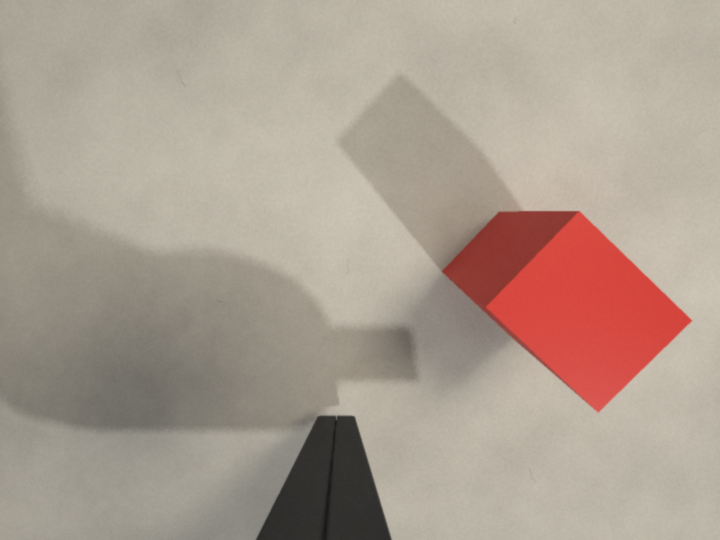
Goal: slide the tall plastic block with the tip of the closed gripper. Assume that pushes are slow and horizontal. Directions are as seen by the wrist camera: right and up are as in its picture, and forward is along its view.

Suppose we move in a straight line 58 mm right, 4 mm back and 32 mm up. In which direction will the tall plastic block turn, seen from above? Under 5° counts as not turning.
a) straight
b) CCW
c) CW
b
